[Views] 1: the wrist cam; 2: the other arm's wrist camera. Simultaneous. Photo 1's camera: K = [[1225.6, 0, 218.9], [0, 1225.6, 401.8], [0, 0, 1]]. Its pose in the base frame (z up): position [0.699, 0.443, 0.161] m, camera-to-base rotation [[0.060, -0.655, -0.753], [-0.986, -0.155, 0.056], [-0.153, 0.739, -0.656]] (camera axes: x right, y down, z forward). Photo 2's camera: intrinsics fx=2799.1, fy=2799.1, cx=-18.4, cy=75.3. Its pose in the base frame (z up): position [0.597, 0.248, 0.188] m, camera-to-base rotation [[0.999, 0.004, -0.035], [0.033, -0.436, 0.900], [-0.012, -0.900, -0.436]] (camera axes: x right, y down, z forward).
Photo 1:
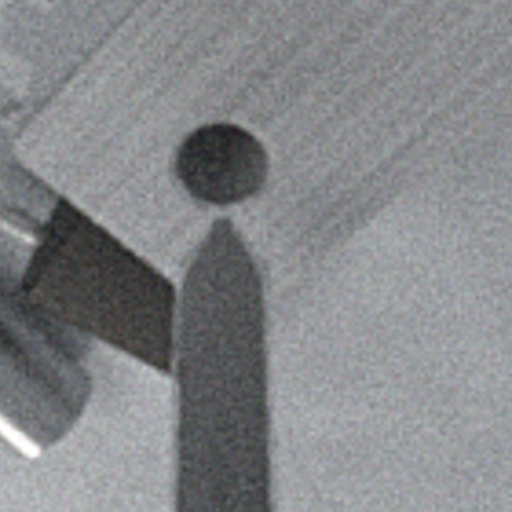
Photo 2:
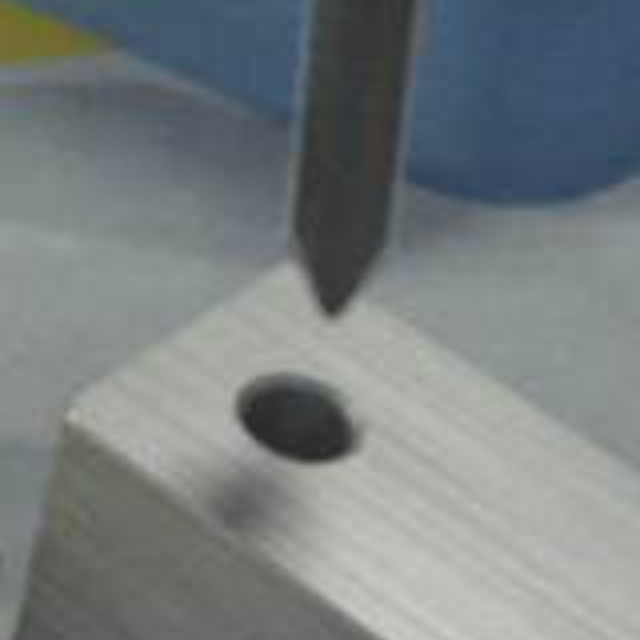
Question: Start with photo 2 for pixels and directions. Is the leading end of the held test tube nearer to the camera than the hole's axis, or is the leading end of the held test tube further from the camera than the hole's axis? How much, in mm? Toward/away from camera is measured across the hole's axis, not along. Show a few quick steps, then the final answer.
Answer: Photo 2: tip at (331, 315), hole at (300, 417)
Photo 1: tip at (222, 223), hole at (222, 168)
Let g be the gap along the axis, d the offset away from photo 2's camera, and s the offset to the right in photo 2
s ≈ 0.1 mm
In photo 2 it looks 9.0 mm out along the axis: 0.78 g + 0.63 d = 9.0
In photo 1 it looks 0.0 mm across the axis (right is positive): -0.95 d + 0.31 s = 0.0
Solving: g = 11.5 mm, d = 0.0 mm
Final answer: 0.0 mm
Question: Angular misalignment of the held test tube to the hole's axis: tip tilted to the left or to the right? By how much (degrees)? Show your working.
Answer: Tip at (331, 315)
30 mm back along its center line: (362, 19)
If it were straight, that would be at (417, 22)
The difference has a component of 52.9 px to the left
At about 12.85 px/mm, that's 52.9 / 12.85 = 4.1 mm
Its back end leans asin(4.1 / 30) = 8° that way, so its tip points to the right
Final answer: right, 8°
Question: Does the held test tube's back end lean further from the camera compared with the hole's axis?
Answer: no
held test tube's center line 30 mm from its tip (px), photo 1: (223, 449)
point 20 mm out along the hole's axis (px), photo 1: (223, 269)
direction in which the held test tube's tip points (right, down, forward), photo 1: [0.00, -0.74, 0.68]
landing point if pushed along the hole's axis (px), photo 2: (301, 417)
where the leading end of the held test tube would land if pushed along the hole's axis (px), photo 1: (222, 168)
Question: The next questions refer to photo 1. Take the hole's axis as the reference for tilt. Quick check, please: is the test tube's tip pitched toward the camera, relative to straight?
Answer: Yes
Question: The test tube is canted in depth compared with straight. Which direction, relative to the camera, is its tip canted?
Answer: Toward the camera
